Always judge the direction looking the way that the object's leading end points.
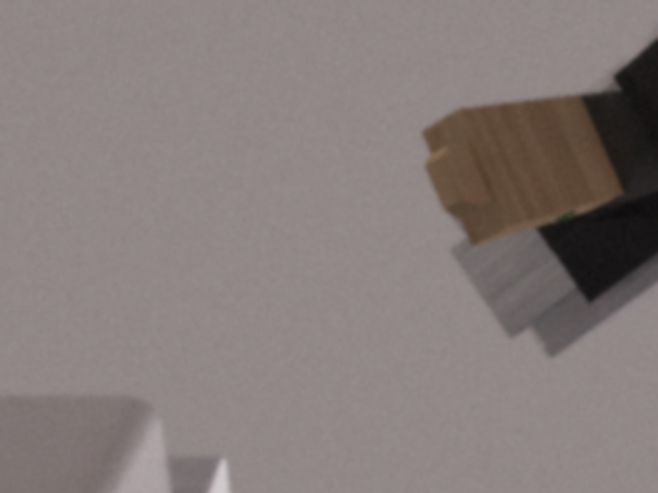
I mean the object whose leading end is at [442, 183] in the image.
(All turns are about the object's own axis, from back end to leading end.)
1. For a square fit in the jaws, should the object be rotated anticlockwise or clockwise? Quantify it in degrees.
11° clockwise
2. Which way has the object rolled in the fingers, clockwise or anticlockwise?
Anticlockwise
